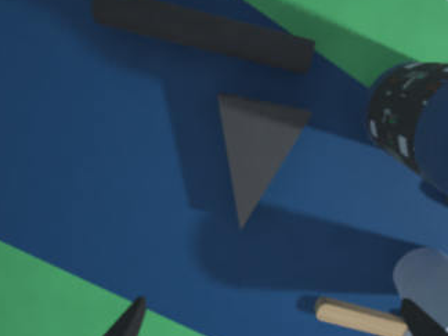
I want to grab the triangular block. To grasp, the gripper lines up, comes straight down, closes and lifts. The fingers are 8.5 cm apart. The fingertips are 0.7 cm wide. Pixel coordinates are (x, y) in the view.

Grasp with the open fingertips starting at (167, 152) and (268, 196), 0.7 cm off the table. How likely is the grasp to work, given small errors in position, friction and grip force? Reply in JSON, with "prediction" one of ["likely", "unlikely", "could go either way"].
{"prediction": "likely"}
